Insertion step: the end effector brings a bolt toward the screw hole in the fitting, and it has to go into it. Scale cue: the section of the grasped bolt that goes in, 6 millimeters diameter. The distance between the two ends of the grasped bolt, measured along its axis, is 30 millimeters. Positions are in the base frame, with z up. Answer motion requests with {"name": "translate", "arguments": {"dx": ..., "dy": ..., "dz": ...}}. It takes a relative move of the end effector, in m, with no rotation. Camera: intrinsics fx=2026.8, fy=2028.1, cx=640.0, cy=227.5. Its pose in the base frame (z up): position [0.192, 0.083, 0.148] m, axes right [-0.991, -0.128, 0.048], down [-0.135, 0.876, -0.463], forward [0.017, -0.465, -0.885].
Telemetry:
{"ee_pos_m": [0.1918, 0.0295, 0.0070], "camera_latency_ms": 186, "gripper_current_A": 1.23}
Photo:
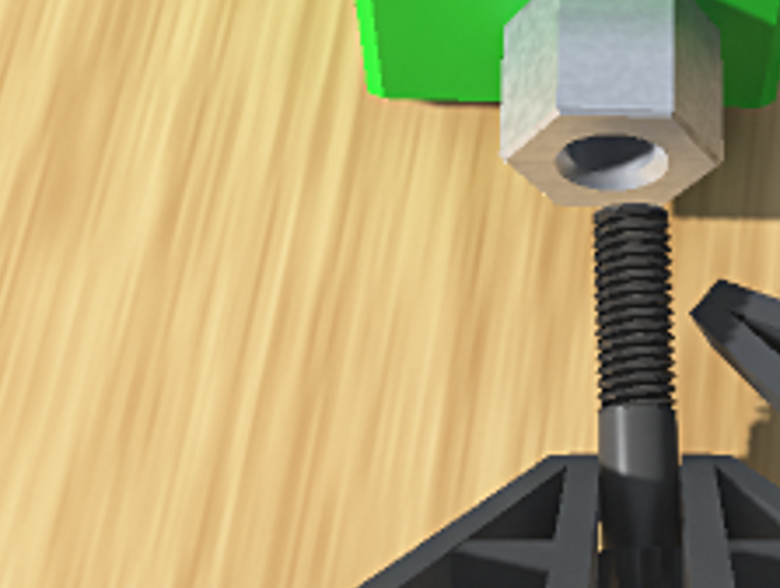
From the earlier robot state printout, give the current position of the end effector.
[0.1918, 0.0295, 0.0070]
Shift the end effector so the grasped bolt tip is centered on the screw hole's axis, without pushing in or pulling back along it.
{"name": "translate", "arguments": {"dx": 0.0015, "dy": 0.0002, "dz": 0.0010}}
